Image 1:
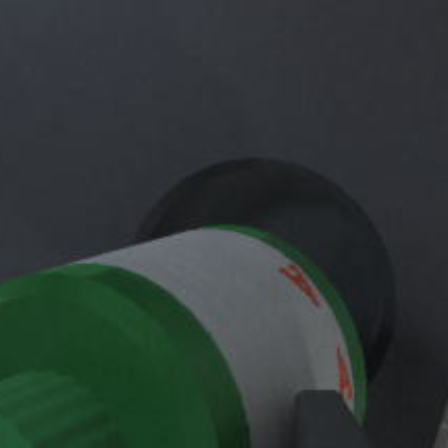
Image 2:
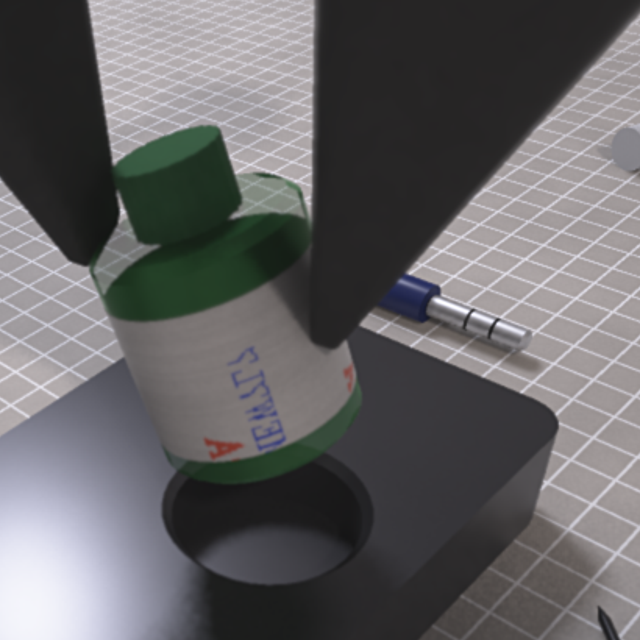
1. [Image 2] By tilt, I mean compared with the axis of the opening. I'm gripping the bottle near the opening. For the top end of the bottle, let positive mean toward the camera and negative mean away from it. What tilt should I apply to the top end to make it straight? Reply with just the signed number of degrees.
7
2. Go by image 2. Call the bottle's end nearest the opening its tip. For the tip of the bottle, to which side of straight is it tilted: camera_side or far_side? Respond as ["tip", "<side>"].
["tip", "camera_side"]
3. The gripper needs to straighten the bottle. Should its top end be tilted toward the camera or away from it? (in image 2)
toward
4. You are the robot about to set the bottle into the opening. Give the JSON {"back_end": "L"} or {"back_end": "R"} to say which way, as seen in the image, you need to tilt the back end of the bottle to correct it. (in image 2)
{"back_end": "R"}
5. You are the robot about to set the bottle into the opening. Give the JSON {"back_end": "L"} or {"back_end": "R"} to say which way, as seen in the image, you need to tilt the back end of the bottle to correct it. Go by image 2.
{"back_end": "R"}
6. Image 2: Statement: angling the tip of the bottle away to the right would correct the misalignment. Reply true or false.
false
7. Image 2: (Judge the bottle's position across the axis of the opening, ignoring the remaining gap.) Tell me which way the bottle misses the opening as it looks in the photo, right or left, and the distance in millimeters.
Left, 1.2 millimeters
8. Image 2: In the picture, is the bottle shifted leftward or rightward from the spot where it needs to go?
It's shifted leftward.
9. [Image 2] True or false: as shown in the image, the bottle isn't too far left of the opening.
False
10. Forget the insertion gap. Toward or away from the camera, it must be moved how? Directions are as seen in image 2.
Away from the camera
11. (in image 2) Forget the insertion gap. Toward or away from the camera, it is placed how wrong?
Too much toward the camera
